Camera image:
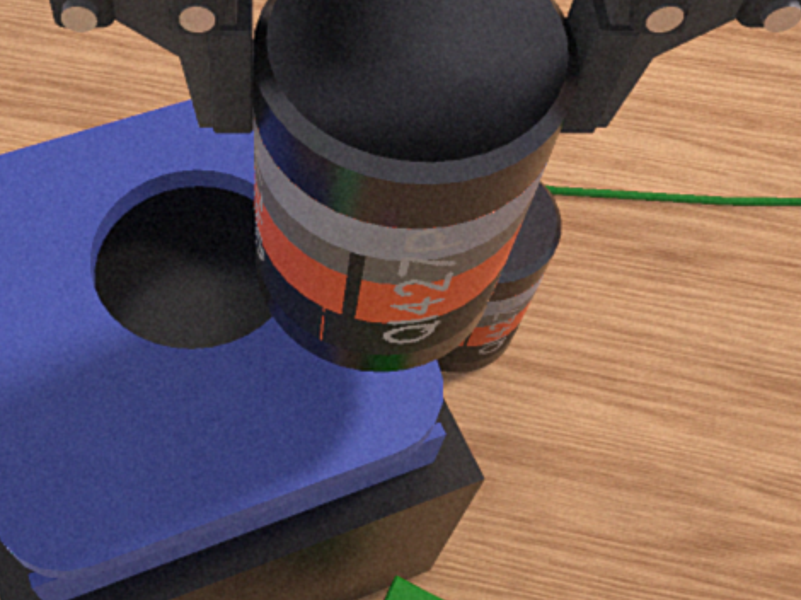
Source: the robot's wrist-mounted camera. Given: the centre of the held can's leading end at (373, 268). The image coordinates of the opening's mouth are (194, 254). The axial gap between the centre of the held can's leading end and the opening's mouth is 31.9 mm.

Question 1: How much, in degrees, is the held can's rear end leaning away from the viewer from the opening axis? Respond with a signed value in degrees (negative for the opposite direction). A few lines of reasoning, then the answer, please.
If it were straight, the held can would be seen about 31° from end-on
It's seen about 30° from end-on
Its rear end leans 31 - 30 = 1° toward the viewer, so its lower end points away from the viewer
Final answer: -1
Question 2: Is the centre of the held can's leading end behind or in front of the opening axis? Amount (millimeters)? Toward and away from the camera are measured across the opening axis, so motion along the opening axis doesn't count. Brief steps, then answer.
Lower end at (373, 268), opening at (194, 254)
Gap along the axis ≈ 31.9 mm
Pushed straight in, it lands at (358, 341)
Its miss has a component of 81.7 px toward the viewer
Scale that way ≈ 3.84 px/mm
Offset = 81.7 / 3.84 = 21.3 mm
Final answer: In front, 21.3 mm
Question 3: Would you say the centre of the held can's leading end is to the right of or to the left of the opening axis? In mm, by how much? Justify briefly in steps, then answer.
Lower end at (373, 268), opening at (194, 254)
Gap along the axis ≈ 31.9 mm
Pushed straight in, it lands at (358, 341)
Its miss has a component of 166.6 px to the right
Scale that way ≈ 4.38 px/mm
Offset = 166.6 / 4.38 = 38.0 mm
Final answer: Right, 38.0 mm
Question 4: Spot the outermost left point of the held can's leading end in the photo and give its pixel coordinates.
(267, 266)
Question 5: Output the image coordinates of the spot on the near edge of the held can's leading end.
(375, 366)
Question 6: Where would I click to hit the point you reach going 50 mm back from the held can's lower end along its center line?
(403, 109)
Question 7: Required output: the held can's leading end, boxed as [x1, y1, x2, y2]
[267, 180, 479, 366]
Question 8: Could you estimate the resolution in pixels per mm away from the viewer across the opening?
3.7
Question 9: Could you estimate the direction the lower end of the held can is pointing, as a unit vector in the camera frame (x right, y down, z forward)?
[0.01, 0.49, 0.87]
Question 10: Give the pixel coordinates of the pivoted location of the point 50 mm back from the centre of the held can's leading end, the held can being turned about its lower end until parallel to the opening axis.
(405, 102)
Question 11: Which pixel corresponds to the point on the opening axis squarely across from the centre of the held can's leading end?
(186, 174)
